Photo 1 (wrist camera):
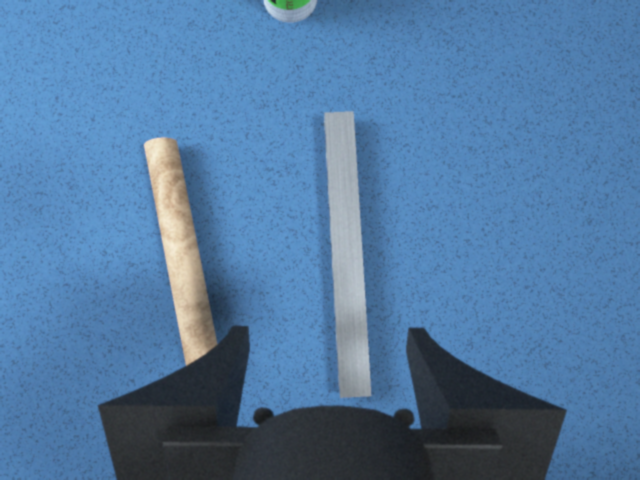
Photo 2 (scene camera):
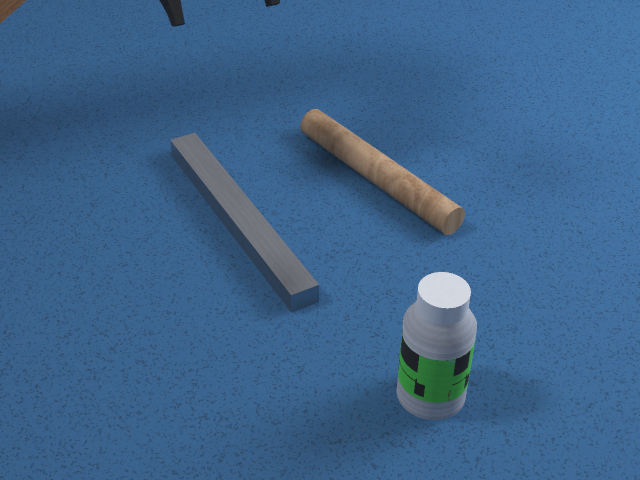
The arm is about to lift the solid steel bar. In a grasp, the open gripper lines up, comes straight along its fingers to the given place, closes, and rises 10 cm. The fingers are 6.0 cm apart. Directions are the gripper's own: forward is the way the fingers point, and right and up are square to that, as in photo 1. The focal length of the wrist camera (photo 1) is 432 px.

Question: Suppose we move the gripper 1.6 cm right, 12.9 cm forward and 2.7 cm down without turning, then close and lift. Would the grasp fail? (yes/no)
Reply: no
